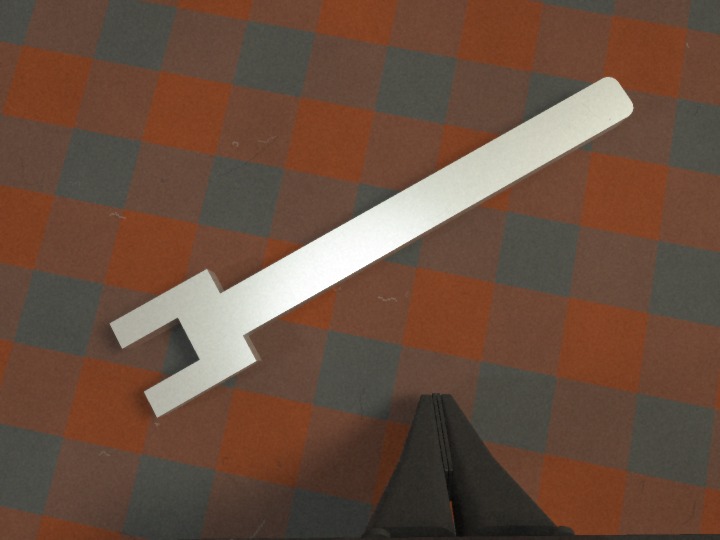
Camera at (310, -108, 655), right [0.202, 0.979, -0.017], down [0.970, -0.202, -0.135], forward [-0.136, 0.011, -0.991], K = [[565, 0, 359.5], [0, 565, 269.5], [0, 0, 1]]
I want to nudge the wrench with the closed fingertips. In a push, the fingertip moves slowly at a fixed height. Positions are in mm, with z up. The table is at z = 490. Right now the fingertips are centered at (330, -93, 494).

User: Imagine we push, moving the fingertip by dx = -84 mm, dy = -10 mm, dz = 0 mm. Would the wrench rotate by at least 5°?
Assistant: Yes.

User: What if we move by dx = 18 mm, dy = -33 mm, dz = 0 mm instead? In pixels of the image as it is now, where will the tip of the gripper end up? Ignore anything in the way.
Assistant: (329, 499)

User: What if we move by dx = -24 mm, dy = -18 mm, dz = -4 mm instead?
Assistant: (354, 335)
